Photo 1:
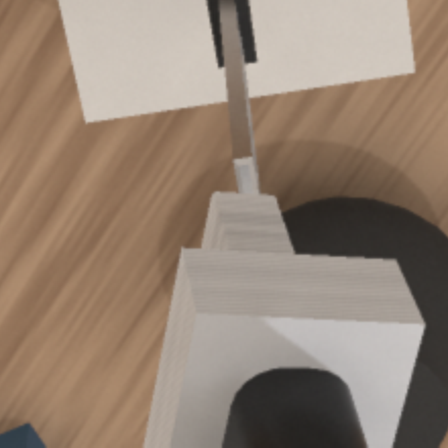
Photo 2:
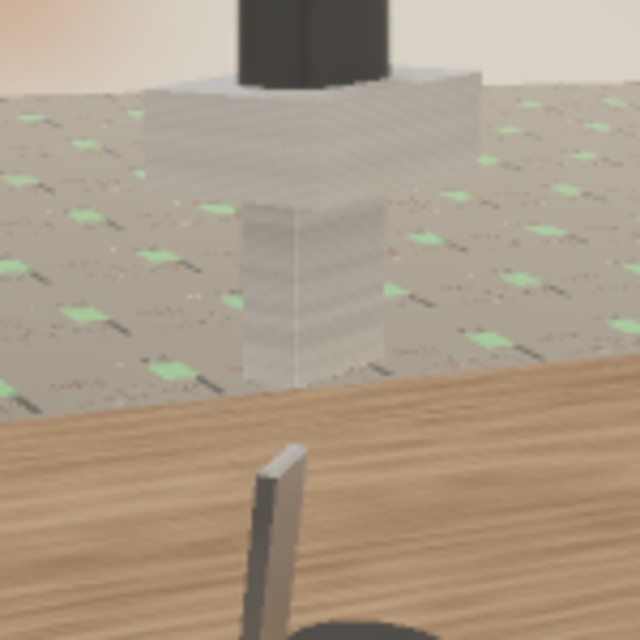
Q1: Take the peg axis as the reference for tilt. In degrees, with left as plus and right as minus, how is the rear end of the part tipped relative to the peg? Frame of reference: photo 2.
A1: +6°
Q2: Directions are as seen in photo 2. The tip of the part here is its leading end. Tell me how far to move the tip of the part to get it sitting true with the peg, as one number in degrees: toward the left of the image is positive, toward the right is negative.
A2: 6°
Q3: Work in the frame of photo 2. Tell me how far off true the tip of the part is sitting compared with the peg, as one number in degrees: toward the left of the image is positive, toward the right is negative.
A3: -6°
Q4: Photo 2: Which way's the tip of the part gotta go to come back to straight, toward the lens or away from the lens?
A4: Away
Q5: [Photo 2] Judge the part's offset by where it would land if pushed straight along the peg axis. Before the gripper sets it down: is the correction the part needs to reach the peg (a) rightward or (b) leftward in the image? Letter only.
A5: b
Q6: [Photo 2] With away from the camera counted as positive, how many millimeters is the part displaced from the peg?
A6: -1 mm
